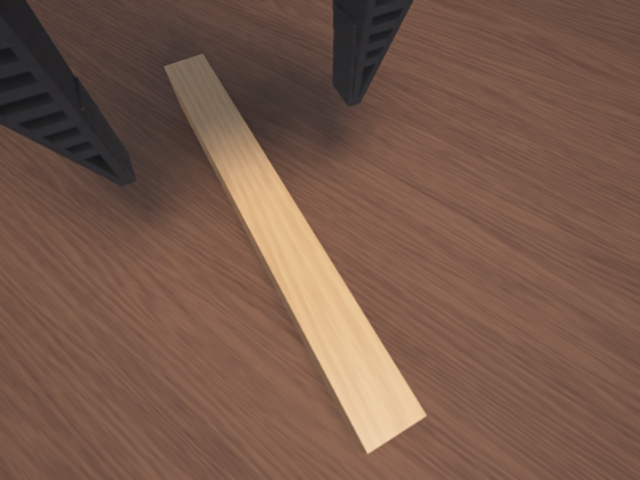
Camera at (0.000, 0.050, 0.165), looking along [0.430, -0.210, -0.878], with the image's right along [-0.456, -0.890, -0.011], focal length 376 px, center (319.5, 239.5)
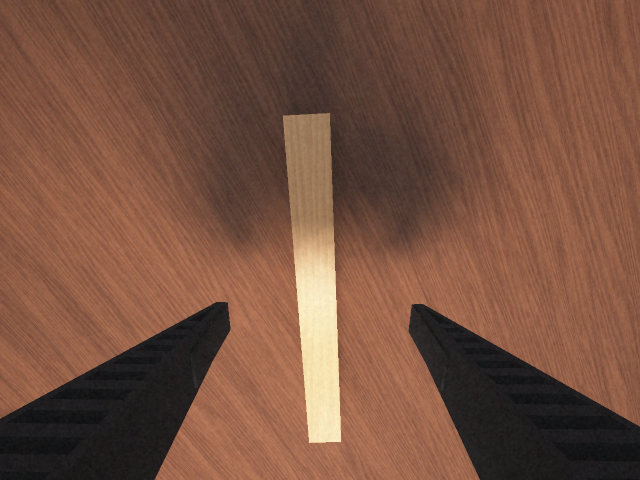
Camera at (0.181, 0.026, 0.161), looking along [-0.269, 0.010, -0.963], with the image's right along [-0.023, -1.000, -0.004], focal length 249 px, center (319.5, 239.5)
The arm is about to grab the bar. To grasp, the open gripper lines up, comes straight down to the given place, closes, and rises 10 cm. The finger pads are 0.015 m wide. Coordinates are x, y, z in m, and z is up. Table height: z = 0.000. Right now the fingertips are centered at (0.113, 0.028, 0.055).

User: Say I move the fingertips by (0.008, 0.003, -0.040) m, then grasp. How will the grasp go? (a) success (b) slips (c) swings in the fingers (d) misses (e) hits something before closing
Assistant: a
